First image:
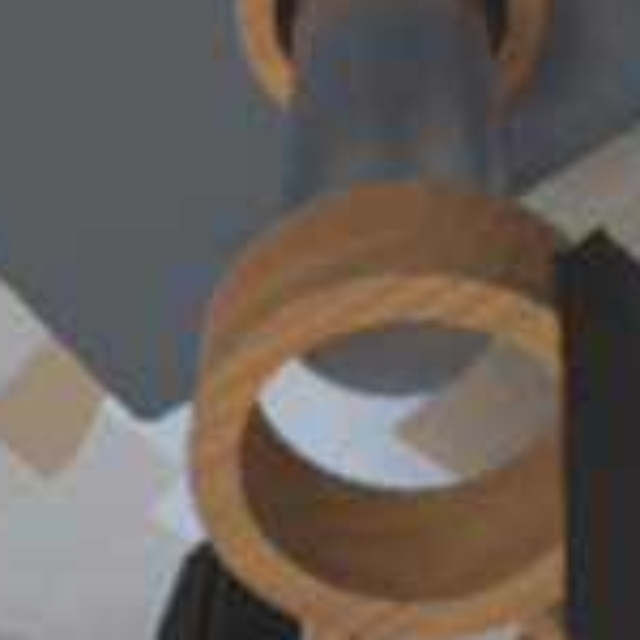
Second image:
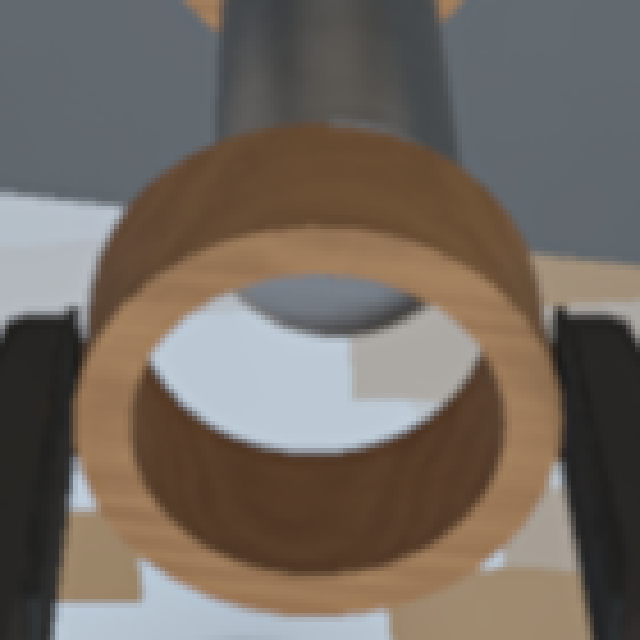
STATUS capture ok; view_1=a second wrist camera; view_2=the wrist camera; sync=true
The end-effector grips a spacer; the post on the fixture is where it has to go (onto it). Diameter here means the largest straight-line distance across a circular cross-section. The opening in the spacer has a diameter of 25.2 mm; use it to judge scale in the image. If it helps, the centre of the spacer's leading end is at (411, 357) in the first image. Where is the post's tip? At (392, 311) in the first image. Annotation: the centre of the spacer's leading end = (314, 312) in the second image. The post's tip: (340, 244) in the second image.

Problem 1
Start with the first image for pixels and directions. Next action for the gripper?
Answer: It's lined up and straight, so guide it straight on.
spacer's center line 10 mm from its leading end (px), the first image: (413, 455)
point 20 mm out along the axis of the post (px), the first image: (393, 503)
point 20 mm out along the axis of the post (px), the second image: (350, 451)
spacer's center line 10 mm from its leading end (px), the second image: (317, 418)
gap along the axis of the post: 7.1 mm
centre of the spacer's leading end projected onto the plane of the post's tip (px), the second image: (312, 245)
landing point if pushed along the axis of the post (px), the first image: (410, 295)
